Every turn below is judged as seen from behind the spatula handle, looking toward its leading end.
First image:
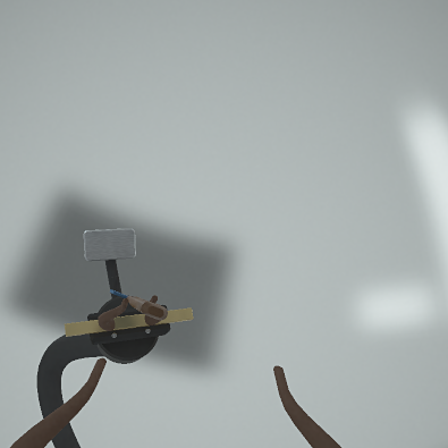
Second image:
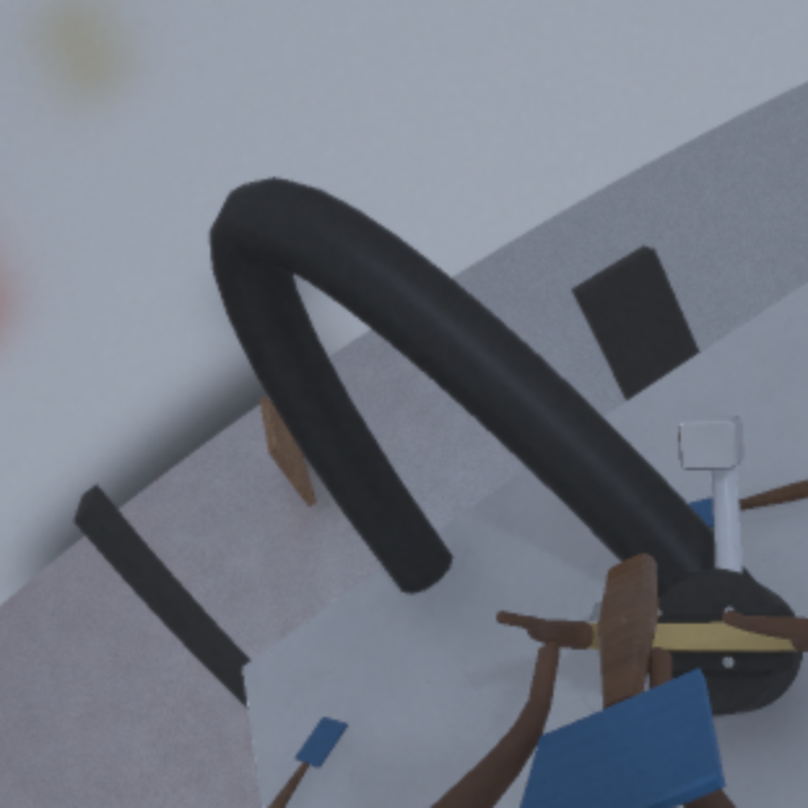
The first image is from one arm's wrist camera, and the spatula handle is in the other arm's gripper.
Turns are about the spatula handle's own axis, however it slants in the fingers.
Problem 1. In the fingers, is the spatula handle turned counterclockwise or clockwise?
counterclockwise
